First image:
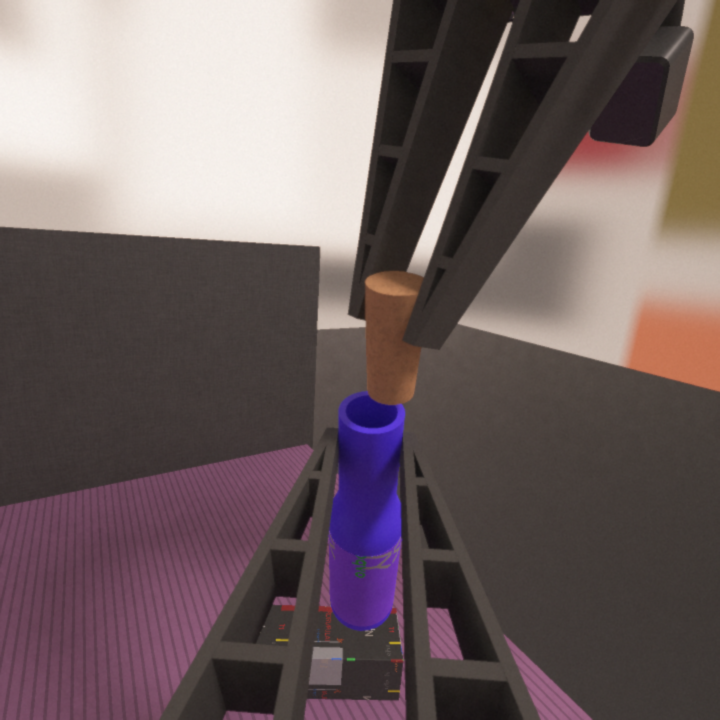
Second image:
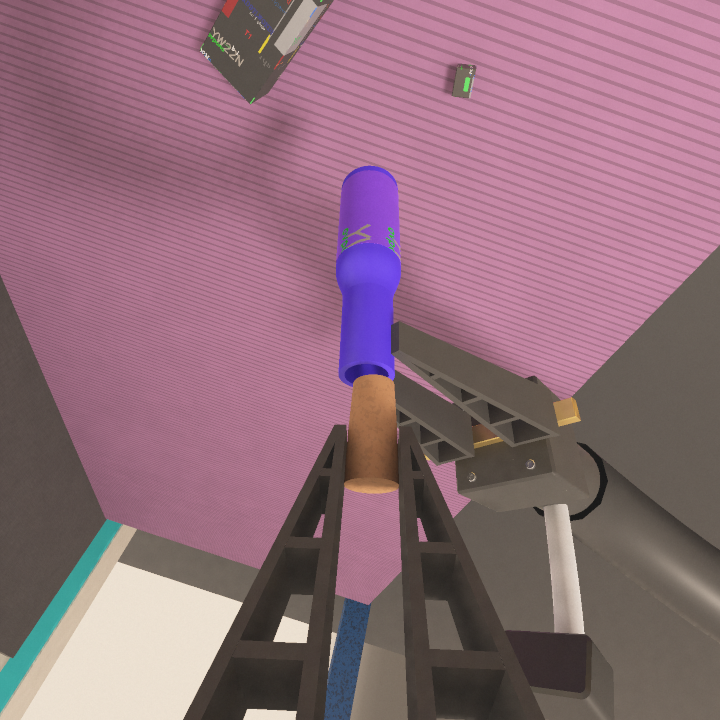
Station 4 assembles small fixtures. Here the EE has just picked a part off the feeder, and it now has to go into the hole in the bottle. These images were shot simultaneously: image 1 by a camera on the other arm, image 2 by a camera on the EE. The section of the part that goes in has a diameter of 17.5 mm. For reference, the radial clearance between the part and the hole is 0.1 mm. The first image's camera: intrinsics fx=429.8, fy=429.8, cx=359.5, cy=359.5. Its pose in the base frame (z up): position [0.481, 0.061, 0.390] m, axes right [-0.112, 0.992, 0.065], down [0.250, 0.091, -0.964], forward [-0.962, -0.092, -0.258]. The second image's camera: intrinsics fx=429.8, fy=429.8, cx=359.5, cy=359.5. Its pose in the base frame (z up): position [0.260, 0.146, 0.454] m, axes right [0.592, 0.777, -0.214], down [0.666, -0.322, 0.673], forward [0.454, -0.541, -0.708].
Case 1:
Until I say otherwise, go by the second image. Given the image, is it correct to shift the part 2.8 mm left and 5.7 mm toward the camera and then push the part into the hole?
No. That move goes the wrong way. Move the part 2.8 mm left and 5.7 mm away from the camera. Then slide it straight in.
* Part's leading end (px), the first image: [390, 390]
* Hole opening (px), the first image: [371, 411]
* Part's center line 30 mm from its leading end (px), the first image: [395, 309]
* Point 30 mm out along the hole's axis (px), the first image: [375, 333]
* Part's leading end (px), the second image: [373, 384]
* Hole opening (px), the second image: [366, 375]
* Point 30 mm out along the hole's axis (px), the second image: [365, 446]
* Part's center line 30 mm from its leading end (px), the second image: [371, 461]
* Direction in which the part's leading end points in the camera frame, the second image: [0.04, -0.85, 0.53]
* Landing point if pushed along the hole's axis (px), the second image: [373, 368]
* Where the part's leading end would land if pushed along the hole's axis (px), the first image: [389, 407]
